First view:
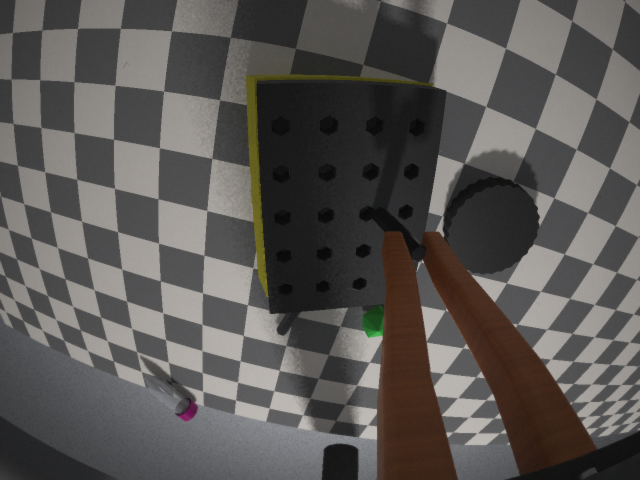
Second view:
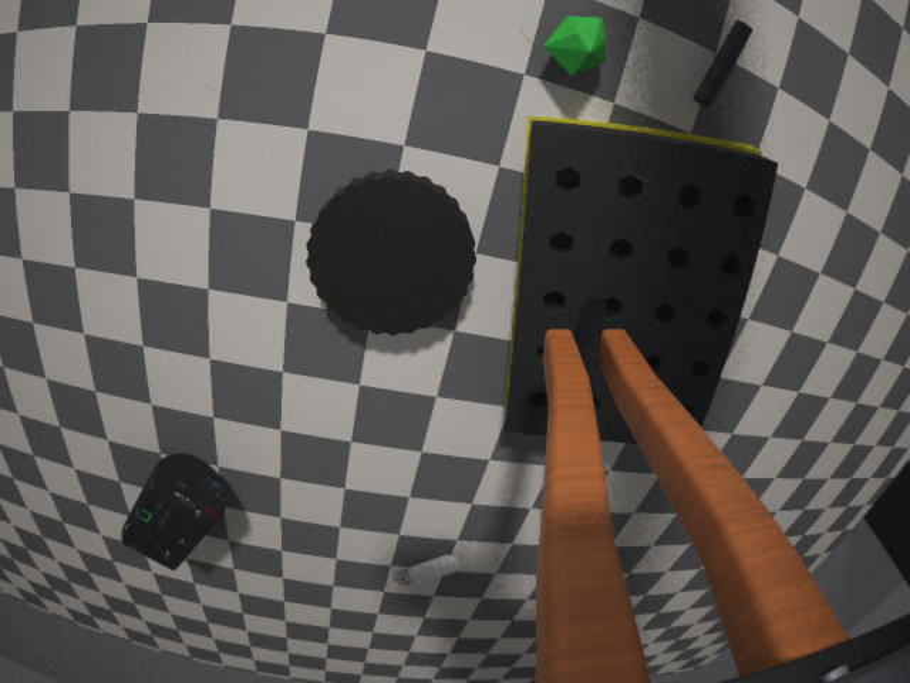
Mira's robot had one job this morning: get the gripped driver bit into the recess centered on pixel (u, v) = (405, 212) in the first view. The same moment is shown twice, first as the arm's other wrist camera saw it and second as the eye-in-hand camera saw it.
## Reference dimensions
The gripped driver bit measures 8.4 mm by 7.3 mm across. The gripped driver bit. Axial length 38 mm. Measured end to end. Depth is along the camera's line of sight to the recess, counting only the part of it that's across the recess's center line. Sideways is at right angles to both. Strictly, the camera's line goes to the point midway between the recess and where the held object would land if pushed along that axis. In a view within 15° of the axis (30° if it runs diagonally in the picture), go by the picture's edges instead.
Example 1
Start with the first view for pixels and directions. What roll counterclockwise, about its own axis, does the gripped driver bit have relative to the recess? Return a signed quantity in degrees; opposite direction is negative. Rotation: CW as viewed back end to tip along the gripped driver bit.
1
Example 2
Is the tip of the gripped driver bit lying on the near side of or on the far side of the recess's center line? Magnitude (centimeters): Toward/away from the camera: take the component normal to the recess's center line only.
0.9 cm to the near side
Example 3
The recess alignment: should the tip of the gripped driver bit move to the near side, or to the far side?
far side
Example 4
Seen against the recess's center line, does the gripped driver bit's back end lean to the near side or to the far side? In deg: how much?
6° to the far side
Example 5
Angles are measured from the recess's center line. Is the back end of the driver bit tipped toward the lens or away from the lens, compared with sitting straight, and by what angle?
Away from the lens, 6°
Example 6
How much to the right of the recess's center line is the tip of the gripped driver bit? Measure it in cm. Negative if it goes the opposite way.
-1.2
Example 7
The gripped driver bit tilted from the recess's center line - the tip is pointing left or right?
left
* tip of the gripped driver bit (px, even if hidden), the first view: [379, 214]
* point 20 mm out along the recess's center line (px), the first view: [421, 231]
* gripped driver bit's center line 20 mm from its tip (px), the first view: [398, 233]
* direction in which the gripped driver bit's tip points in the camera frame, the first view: [-0.31, -0.50, 0.81]
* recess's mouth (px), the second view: [554, 302]
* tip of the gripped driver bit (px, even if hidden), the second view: [595, 306]
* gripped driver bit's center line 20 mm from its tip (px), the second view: [590, 333]
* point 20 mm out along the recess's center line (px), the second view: [555, 329]
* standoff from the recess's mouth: 0.1 cm
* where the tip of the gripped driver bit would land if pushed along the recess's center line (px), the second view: [594, 306]
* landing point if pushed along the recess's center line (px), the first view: [378, 213]
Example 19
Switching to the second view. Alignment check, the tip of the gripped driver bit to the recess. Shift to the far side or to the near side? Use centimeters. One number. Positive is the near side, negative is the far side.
0.4
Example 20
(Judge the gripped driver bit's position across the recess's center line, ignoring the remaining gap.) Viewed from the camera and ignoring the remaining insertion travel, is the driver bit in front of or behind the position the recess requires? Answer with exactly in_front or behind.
behind
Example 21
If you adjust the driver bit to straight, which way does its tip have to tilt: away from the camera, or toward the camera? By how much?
Toward the camera, 3 degrees
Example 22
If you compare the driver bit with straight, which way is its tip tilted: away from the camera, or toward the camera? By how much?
Away from the camera, 3 degrees
